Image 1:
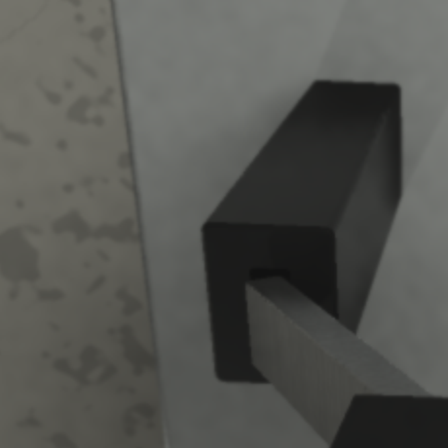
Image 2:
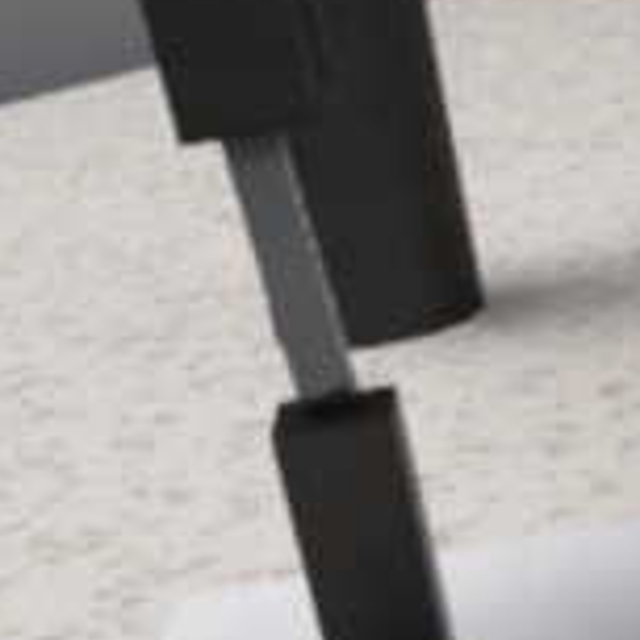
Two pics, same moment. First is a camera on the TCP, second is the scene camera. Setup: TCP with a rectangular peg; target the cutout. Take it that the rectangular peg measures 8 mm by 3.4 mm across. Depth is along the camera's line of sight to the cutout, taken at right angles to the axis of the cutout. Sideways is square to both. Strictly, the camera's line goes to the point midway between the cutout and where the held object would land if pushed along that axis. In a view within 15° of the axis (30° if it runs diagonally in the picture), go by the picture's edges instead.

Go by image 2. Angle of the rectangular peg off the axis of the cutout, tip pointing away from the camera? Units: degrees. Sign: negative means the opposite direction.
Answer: -33
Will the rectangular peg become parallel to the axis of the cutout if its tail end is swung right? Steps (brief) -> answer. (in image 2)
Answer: Tip at (329, 394)
30 mm back along its center line: (267, 192)
If it were straight, that would be at (280, 194)
The difference has a component of 12.3 px left
At about 7.58 px/mm, that's 12.3 / 7.58 = 1.6 mm
Its tail end leans asin(1.6 / 30) = 3° that way, so its tip points right
So: Yes
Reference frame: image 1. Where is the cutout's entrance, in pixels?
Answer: (272, 309)
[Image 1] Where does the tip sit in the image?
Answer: (266, 319)
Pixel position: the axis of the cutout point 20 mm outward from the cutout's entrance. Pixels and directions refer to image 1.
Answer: (210, 430)
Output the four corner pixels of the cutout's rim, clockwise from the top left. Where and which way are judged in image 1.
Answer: (249, 267), (289, 269), (294, 349), (255, 347)
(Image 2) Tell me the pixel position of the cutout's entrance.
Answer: (333, 409)
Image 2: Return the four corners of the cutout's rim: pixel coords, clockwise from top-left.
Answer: (304, 408), (365, 399), (363, 409), (301, 419)
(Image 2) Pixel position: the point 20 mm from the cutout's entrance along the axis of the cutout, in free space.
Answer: (301, 278)
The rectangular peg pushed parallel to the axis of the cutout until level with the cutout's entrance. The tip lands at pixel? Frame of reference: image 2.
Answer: (333, 409)
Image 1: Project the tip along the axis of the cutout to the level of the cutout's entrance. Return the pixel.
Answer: (272, 308)
